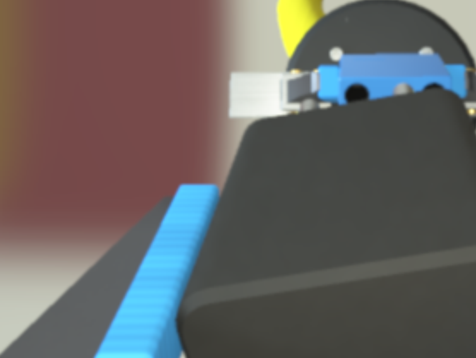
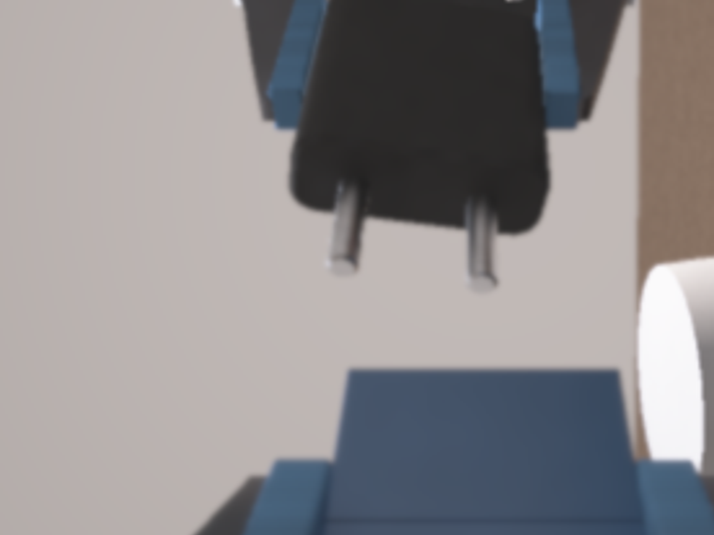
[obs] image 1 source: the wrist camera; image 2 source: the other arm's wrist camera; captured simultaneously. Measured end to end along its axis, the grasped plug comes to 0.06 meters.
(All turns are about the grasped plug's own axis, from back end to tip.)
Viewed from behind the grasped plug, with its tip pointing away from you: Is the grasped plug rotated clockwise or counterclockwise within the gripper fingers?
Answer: counterclockwise
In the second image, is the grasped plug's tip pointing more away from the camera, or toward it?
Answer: toward
